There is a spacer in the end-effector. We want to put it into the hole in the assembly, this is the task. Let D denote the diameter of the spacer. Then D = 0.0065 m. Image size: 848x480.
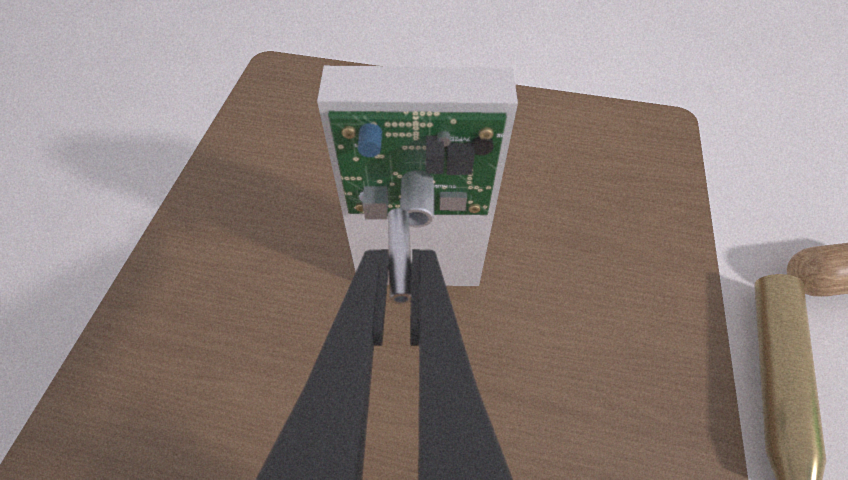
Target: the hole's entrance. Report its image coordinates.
(416, 218)
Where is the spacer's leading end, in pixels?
(398, 215)
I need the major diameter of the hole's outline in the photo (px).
24 px
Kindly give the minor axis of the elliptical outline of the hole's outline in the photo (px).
14 px
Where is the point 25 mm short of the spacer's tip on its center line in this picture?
(400, 286)
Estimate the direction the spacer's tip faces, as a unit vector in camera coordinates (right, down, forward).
[-0.05, -0.82, 0.57]
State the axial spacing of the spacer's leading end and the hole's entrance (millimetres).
2.1 mm
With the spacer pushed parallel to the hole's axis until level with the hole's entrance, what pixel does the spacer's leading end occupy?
(398, 209)
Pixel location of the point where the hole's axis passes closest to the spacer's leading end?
(416, 224)
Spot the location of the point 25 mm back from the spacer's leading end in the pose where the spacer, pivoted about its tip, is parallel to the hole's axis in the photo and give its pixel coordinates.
(395, 287)
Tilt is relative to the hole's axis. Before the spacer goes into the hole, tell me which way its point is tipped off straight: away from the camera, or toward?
Away
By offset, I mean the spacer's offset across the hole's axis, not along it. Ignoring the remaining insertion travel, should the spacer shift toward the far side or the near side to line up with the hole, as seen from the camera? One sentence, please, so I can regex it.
It should shift toward the far side.
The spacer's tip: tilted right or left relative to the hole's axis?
left
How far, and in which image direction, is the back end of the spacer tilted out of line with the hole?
4° to the right
